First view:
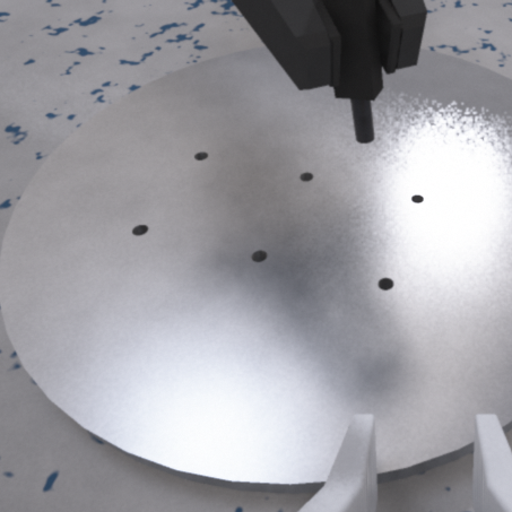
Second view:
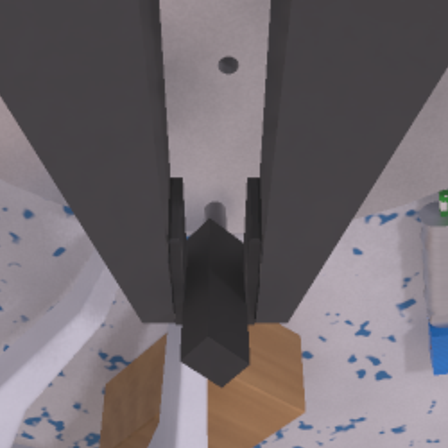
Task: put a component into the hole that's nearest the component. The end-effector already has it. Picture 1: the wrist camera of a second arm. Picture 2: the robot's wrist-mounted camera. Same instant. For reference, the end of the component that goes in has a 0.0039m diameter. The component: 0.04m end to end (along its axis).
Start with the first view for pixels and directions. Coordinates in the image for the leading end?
(365, 139)
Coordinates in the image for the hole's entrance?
(385, 283)
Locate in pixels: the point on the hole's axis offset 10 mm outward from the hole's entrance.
(385, 260)
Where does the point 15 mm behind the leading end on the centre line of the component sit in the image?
(356, 63)
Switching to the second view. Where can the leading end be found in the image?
(215, 210)
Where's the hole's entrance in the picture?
(228, 65)
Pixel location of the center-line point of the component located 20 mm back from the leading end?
(215, 279)
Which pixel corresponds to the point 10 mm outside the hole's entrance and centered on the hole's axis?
(228, 93)
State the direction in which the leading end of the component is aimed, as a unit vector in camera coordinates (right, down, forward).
[0.00, -0.61, 0.79]
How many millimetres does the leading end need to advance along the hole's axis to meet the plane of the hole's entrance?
46.8 mm
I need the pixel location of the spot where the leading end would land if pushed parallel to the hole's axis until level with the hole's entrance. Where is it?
(216, 57)
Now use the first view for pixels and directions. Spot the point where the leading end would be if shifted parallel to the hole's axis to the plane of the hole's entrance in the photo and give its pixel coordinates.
(374, 282)
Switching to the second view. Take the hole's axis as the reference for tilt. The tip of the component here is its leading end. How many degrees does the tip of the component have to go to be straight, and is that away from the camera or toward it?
10°, toward the camera
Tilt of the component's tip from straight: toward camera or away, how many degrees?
Away, 10°
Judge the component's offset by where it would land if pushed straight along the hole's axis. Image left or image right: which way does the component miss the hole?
Image left
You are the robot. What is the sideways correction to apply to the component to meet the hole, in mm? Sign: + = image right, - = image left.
+2.6 mm
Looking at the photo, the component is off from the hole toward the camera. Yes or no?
Yes
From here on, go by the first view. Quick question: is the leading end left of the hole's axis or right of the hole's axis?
Left
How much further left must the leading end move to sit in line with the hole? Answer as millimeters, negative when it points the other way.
-3.1
